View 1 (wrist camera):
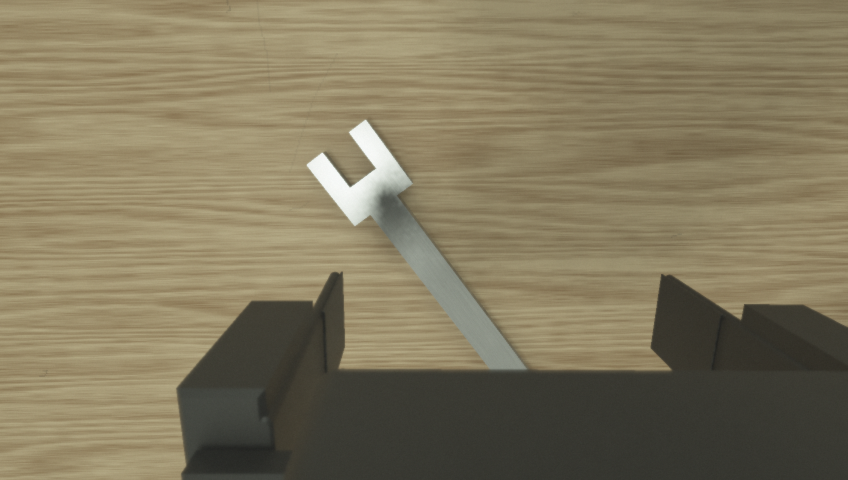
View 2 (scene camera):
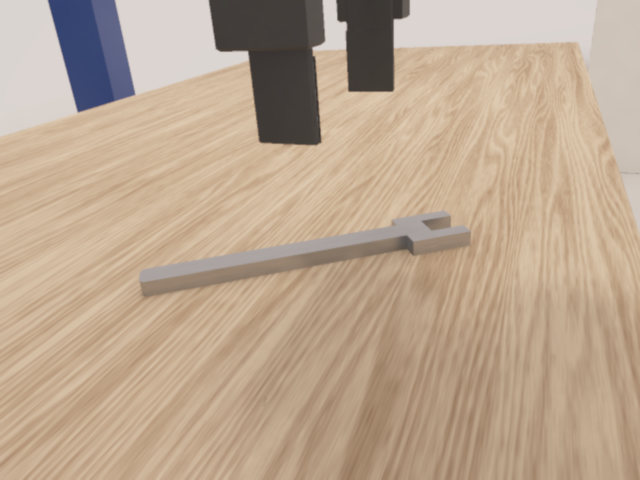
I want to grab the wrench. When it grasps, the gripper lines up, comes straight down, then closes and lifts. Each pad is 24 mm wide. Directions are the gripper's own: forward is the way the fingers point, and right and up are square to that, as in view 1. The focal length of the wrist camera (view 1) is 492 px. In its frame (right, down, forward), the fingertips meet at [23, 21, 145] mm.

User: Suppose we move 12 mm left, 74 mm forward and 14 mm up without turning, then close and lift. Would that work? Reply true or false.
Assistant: false

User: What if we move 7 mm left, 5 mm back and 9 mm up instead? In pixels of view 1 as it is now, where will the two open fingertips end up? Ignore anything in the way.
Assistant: [314, 286] and [643, 289]

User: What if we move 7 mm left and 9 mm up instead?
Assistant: [320, 280] and [637, 282]

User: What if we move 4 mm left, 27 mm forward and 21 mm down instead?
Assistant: [344, 336] and [600, 337]

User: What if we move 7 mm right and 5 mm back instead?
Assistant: [366, 317] and [688, 319]

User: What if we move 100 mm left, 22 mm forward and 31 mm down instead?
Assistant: [67, 364] and [332, 366]

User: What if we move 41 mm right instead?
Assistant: [483, 310] and [791, 312]

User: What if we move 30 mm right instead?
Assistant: [445, 310] and [754, 312]

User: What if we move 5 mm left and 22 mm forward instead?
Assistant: [338, 283] and [610, 285]
